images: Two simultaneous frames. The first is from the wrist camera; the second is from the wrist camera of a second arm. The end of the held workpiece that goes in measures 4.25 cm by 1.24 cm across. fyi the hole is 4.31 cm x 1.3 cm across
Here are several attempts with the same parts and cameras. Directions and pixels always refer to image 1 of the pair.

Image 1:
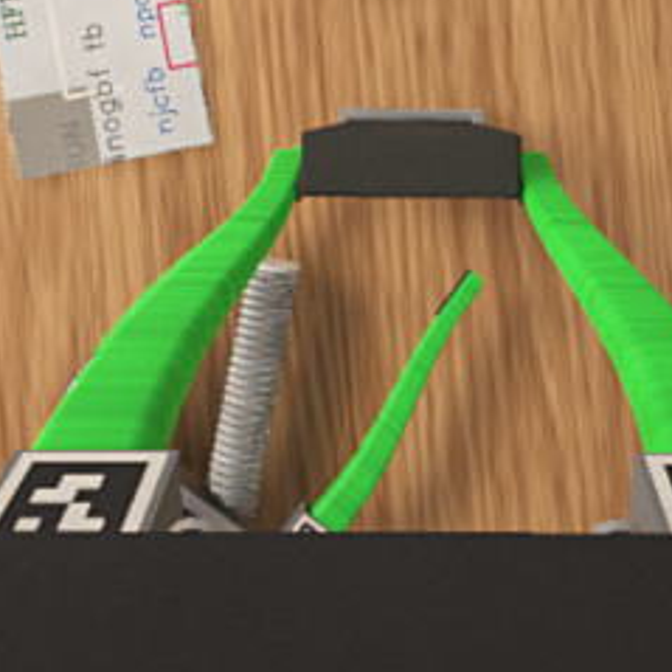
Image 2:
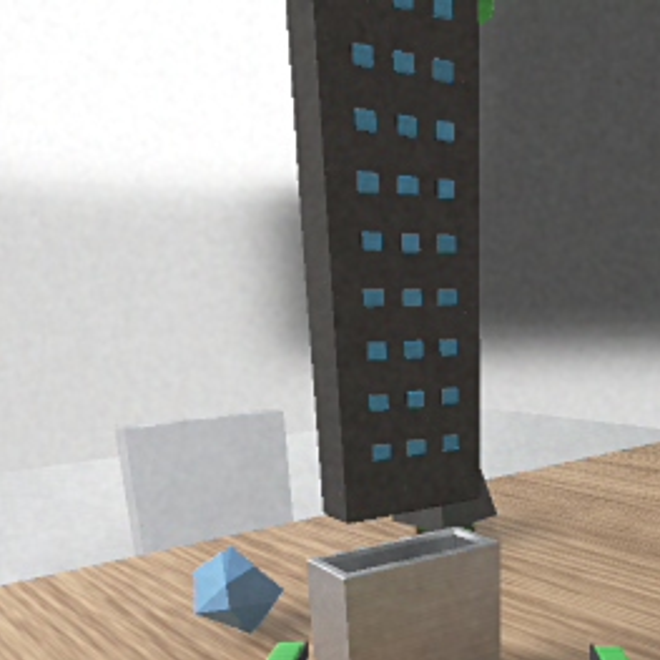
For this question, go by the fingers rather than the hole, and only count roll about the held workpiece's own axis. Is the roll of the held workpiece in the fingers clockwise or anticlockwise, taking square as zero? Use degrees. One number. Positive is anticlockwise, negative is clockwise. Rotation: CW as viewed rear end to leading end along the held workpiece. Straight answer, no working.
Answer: 0

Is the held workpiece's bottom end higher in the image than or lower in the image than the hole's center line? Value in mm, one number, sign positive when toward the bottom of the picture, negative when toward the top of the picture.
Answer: 0.0

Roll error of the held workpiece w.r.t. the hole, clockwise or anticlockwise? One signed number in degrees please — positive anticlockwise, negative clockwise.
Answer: 0

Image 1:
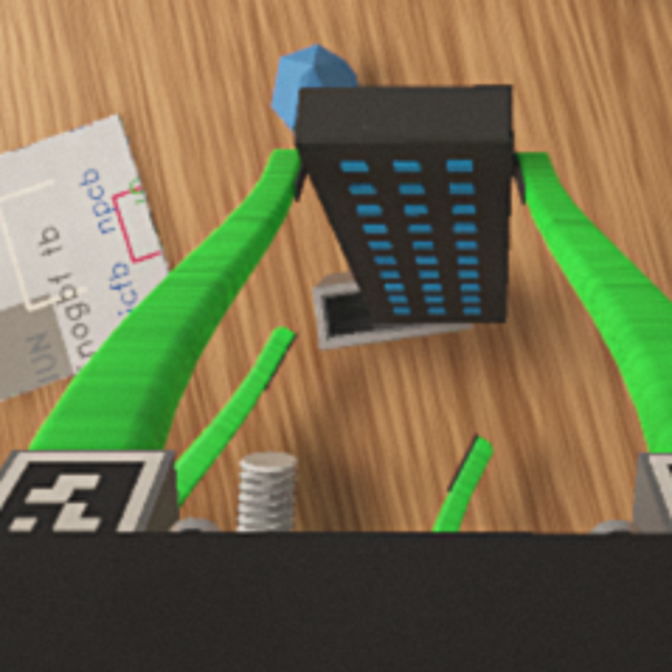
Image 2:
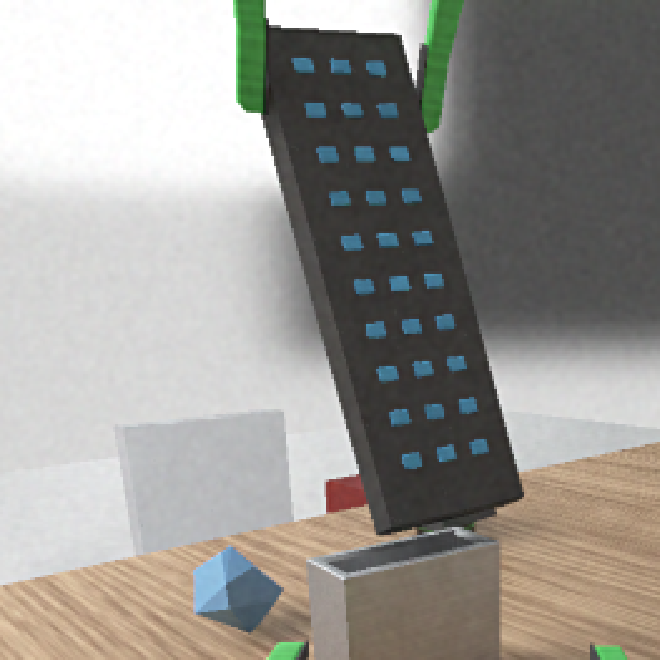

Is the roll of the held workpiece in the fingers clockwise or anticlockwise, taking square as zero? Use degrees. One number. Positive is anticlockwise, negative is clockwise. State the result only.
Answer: -1

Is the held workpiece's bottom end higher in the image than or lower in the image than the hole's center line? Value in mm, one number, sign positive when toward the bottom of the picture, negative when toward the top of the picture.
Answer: -2.1

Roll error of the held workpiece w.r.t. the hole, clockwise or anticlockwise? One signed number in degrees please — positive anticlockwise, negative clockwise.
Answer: -8

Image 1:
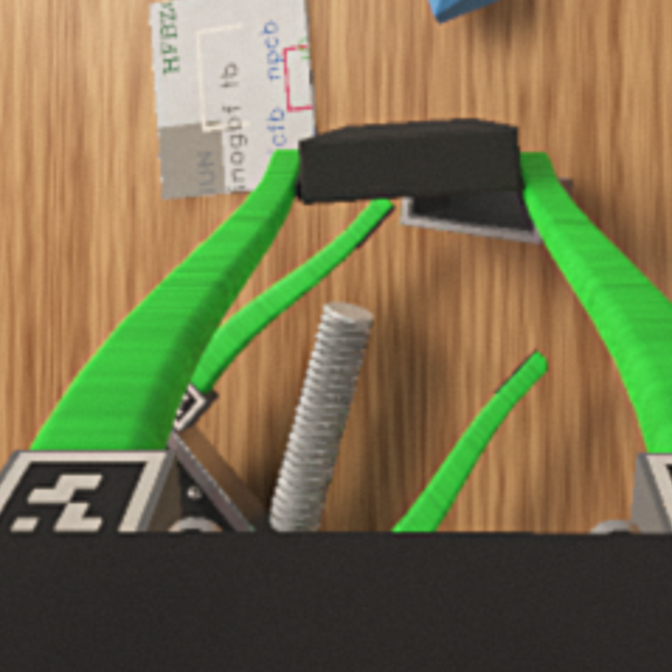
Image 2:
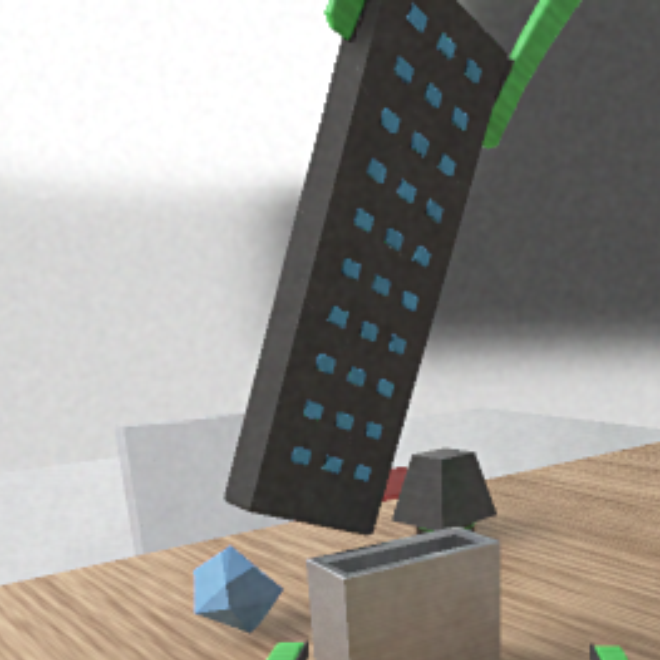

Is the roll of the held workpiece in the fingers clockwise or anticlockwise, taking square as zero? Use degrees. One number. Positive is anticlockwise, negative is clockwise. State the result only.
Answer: 4

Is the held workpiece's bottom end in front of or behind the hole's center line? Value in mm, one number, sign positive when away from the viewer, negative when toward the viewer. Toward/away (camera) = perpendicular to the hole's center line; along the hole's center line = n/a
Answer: 17.2

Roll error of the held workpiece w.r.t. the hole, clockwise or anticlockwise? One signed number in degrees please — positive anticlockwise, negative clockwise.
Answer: 9

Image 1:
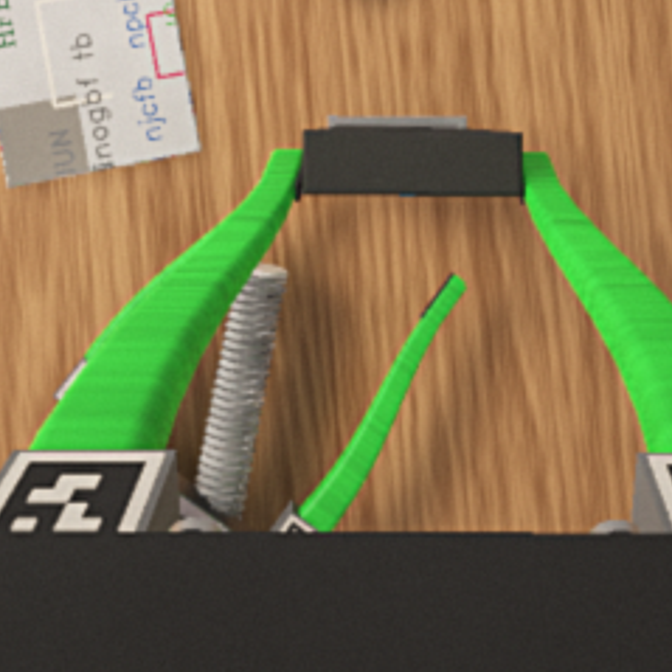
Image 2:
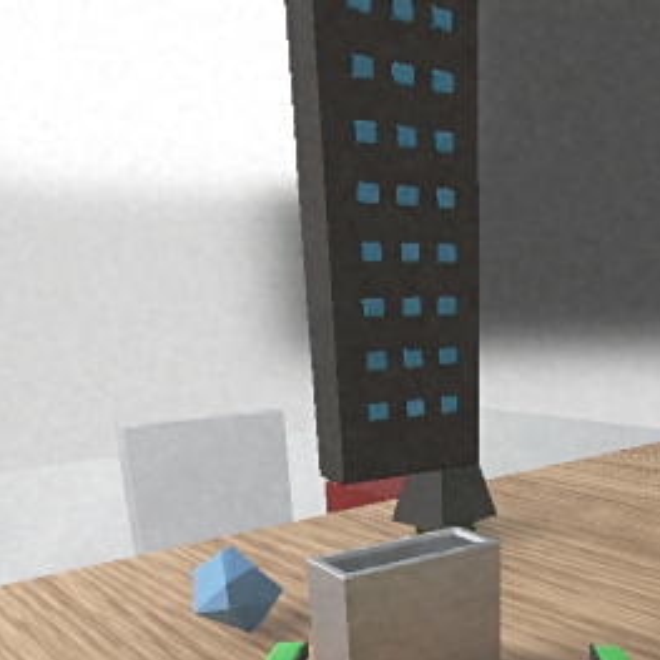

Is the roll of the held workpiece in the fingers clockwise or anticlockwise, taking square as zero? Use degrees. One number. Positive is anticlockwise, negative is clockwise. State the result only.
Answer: 0

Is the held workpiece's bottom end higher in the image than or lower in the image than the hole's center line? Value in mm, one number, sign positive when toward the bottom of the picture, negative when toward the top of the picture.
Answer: -0.2

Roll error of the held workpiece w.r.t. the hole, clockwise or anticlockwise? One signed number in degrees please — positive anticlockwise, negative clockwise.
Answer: 0
